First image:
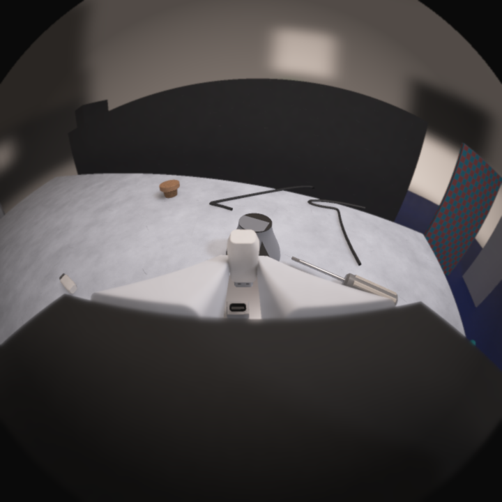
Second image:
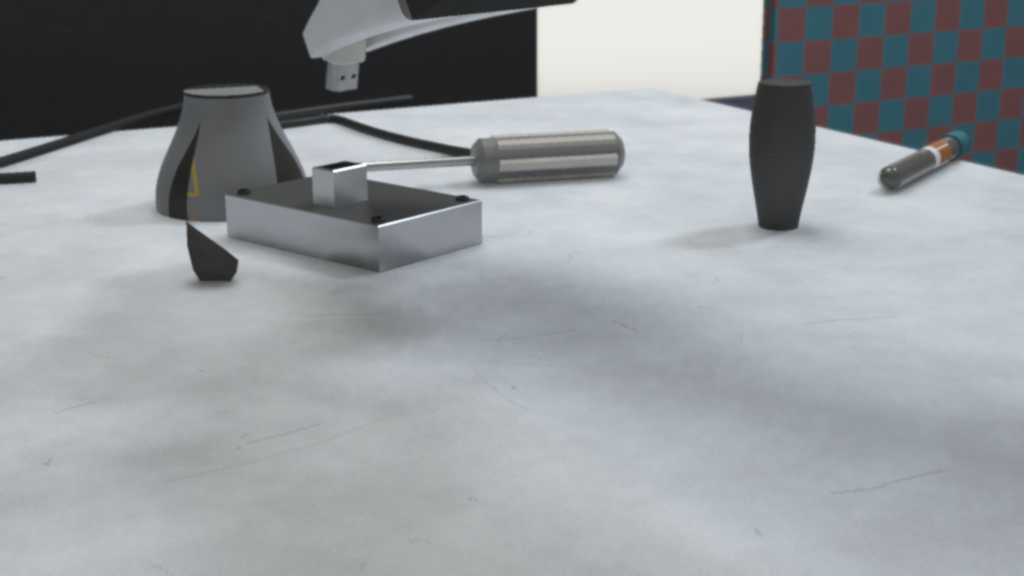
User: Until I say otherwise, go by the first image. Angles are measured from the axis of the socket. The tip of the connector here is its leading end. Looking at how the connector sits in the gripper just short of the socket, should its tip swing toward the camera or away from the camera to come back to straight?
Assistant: Its tip should swing 11° toward the camera.

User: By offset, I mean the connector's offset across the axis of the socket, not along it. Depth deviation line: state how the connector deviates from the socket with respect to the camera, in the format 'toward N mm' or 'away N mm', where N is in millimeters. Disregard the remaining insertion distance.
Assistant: away 1.8 mm

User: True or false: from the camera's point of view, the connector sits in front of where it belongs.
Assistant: False

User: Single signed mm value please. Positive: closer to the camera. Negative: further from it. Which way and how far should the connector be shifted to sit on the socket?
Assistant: 1.8

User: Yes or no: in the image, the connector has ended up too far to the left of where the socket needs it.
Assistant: No

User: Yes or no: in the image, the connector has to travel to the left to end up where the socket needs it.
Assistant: Yes
